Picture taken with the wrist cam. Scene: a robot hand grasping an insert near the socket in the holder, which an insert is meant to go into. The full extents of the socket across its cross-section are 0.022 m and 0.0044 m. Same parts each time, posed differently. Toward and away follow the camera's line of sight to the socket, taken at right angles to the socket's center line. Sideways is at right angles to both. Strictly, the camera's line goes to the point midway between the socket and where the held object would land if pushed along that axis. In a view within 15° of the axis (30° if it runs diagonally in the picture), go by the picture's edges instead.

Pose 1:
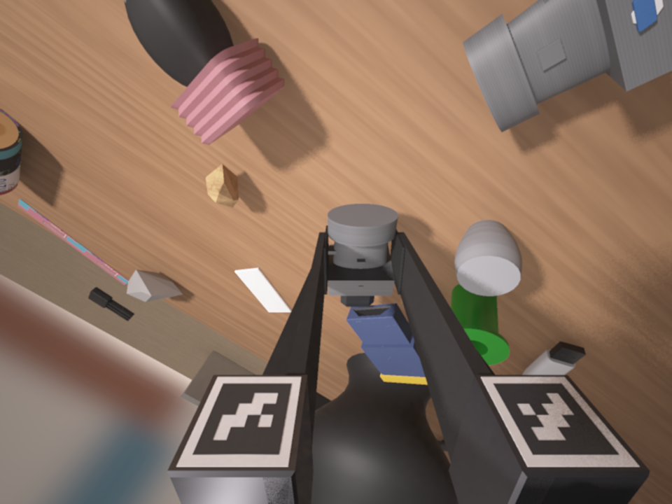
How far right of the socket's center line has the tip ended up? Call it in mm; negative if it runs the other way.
-4

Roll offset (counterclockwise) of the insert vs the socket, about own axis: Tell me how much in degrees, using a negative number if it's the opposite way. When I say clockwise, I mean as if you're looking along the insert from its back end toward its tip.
19

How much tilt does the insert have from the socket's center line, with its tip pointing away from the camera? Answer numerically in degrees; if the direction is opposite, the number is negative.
20

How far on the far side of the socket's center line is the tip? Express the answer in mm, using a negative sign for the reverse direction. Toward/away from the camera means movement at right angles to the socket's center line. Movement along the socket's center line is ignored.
3

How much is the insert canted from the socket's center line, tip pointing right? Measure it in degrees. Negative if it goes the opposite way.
-23

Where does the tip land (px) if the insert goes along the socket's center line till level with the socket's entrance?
(362, 312)

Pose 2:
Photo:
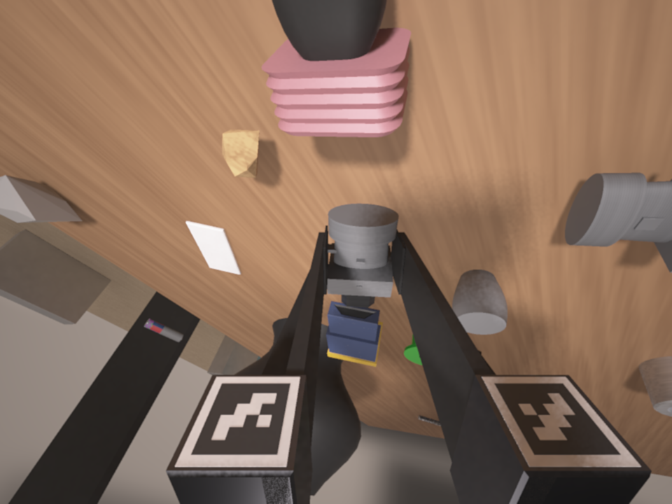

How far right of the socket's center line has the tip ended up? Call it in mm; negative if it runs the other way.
2

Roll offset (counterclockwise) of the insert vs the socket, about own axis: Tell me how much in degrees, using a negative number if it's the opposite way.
9

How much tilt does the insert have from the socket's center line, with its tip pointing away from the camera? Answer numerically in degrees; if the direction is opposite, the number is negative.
-9

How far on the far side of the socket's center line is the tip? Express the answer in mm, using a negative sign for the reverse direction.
-1

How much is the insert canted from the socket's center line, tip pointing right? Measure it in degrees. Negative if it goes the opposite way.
-2

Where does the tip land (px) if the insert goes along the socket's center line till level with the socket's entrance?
(357, 313)

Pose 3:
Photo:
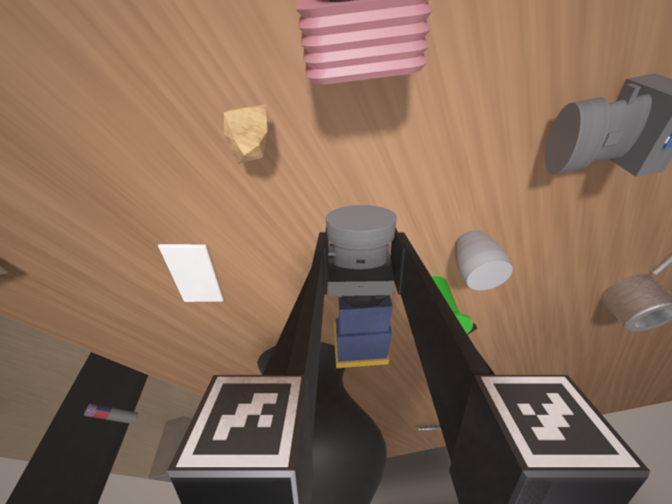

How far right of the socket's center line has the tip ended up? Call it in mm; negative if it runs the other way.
-4

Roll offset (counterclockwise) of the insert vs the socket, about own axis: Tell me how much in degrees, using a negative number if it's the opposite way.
-4

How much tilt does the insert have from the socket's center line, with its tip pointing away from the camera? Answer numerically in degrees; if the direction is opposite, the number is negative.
2

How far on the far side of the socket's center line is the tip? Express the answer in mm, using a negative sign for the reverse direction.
-1

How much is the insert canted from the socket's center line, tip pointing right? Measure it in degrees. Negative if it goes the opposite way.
1

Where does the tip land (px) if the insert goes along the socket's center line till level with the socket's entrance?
(358, 302)

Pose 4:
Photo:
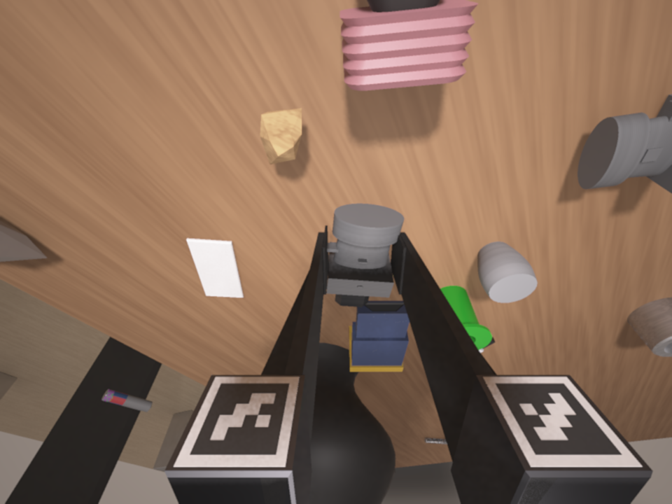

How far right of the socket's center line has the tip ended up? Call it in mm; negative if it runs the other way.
-18

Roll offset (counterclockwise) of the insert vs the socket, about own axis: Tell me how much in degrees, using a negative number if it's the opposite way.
0

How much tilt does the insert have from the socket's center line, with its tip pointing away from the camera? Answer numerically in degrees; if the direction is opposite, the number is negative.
-1

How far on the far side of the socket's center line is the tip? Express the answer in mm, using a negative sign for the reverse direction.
-3

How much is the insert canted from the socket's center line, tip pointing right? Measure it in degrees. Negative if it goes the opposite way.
-6

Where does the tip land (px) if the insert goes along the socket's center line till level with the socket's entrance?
(351, 307)

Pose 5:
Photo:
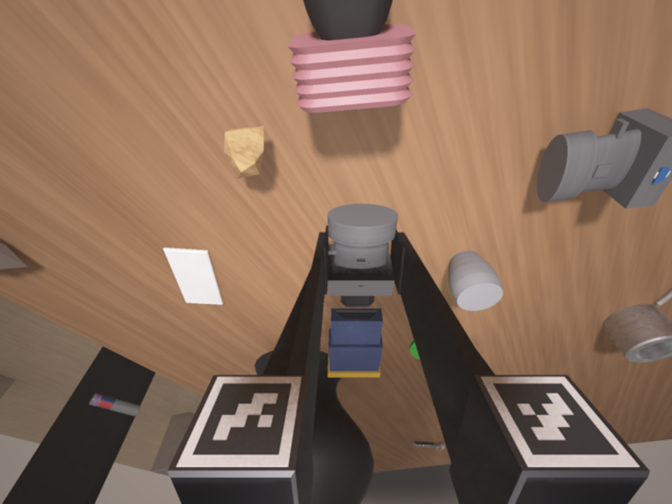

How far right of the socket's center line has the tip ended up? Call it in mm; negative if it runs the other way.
0

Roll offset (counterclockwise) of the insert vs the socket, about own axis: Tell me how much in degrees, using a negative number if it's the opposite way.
0

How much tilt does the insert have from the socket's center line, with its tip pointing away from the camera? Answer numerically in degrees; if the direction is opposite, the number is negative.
0

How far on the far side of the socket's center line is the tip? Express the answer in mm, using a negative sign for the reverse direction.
0

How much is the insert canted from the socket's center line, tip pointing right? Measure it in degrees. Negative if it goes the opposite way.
0

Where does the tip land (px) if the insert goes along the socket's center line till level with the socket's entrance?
(356, 314)

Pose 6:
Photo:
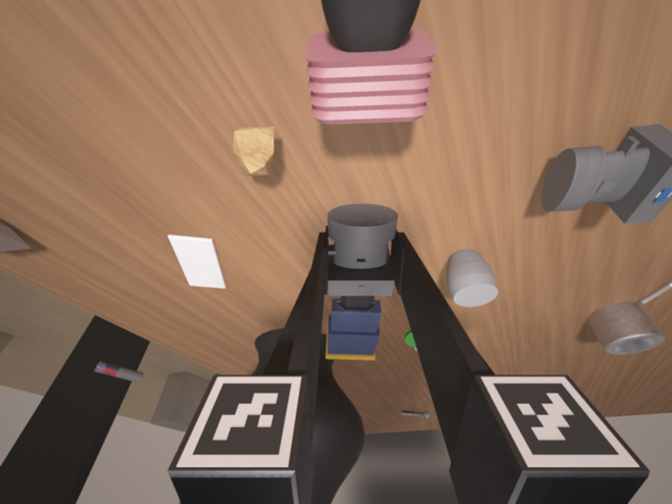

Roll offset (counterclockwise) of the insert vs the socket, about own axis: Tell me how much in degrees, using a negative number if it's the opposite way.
1

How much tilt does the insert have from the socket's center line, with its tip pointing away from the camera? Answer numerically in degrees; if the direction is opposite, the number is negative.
-6

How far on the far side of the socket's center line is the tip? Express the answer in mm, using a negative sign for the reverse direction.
-7

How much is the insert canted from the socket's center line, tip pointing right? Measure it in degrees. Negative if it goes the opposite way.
3

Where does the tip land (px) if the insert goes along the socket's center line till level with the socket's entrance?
(355, 315)

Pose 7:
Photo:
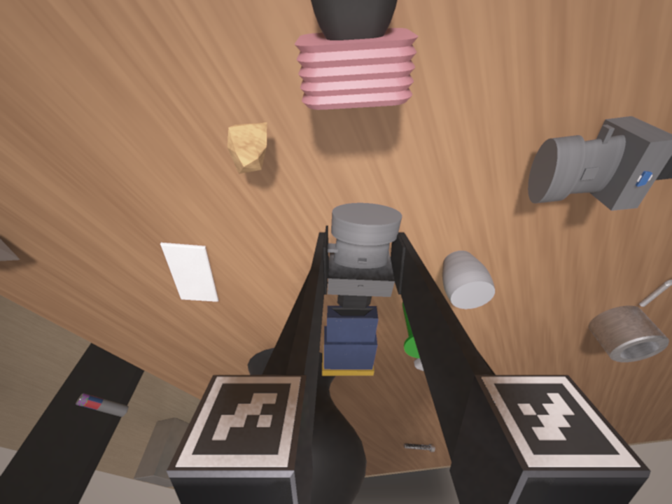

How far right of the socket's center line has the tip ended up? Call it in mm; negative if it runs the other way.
0

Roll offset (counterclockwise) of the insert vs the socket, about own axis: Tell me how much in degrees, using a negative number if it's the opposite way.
-1

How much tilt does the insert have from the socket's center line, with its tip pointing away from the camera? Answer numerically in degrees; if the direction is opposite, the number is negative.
-1

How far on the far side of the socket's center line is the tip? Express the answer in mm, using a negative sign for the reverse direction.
-4

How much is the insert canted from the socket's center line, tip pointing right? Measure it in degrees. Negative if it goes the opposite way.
-2

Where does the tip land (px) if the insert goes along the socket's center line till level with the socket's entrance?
(352, 317)

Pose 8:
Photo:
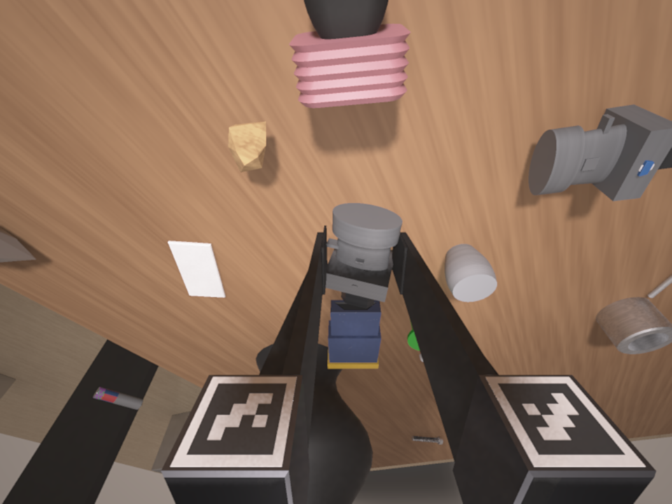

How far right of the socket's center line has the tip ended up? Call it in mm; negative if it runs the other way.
0

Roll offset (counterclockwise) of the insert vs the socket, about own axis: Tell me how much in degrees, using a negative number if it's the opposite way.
-16

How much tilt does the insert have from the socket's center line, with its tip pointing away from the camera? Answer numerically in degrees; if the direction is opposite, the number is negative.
1

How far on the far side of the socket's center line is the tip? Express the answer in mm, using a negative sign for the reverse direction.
-6

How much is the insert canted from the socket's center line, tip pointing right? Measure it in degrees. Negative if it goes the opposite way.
-2

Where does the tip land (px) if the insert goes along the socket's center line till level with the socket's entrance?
(355, 314)
